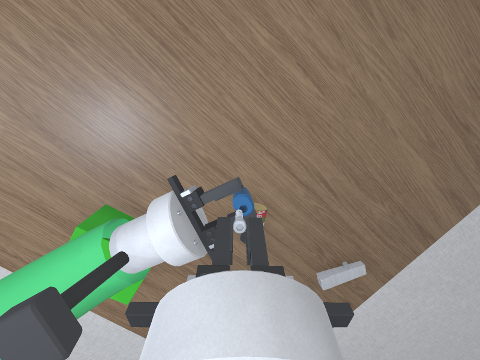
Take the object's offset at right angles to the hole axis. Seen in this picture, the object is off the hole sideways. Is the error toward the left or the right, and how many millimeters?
Toward the left, 4.2 mm
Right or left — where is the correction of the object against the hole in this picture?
Right
